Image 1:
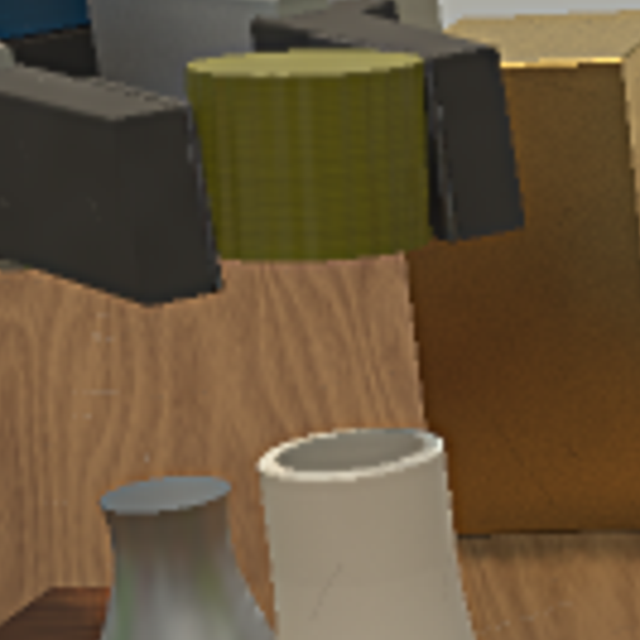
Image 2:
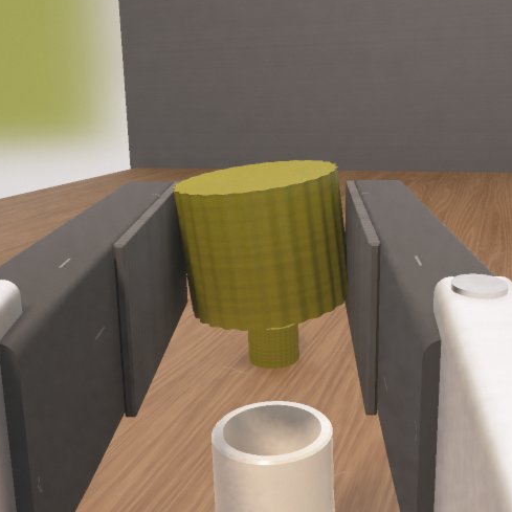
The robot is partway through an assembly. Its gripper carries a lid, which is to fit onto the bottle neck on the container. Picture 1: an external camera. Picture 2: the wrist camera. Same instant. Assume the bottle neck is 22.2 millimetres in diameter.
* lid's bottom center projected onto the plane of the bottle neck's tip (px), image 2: (277, 432)
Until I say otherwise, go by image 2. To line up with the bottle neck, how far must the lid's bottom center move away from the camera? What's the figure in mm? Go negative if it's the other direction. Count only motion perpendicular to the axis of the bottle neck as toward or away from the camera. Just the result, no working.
1.4
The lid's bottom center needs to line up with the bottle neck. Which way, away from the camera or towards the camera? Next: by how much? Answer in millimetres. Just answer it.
away, 1.4 mm
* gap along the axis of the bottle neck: 25.5 mm
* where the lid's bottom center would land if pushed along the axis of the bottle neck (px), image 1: (338, 450)
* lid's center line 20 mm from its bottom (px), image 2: (256, 186)
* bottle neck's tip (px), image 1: (350, 451)
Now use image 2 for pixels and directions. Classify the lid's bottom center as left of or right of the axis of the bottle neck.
right
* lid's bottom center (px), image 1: (312, 245)
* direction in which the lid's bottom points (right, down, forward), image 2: [0.12, 0.97, 0.21]
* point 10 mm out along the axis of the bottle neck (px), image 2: (270, 377)
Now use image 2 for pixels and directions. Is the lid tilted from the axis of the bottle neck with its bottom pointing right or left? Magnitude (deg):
right, 6°
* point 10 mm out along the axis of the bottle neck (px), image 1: (340, 371)
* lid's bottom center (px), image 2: (272, 297)
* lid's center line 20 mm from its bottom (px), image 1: (304, 77)
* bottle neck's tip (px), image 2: (272, 428)
